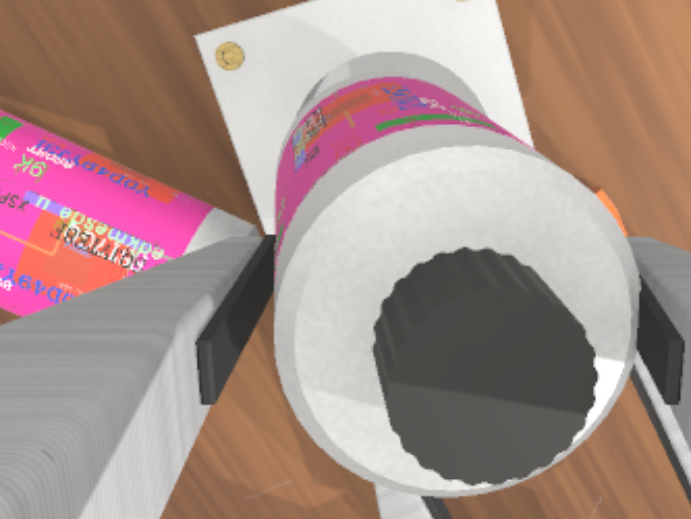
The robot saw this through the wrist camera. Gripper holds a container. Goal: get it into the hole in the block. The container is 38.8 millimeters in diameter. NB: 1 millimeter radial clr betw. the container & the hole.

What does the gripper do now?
Tilt the container's rear end 9.5° left, pivoting on its leading end. Shift the container 0.8 mm toward the top of the picture. Then guide it straight in.

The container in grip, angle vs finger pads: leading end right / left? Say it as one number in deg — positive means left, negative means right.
9.5

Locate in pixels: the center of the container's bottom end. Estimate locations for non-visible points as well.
(384, 178)

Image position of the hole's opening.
(392, 156)

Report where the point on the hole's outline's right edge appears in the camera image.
(494, 156)

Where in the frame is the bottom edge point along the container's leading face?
(386, 269)

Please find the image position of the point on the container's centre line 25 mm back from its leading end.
(401, 212)

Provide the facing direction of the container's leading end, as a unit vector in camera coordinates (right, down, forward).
[-0.17, -0.29, 0.94]

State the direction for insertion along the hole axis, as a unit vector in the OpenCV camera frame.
[0.00, -0.30, 0.95]

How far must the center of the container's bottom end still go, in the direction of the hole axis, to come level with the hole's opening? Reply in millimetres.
Can't tell exactly from nearly end-on: about 9 to 29 mm. A look from the side would settle it.

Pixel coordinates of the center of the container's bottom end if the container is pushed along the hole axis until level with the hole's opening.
(389, 160)
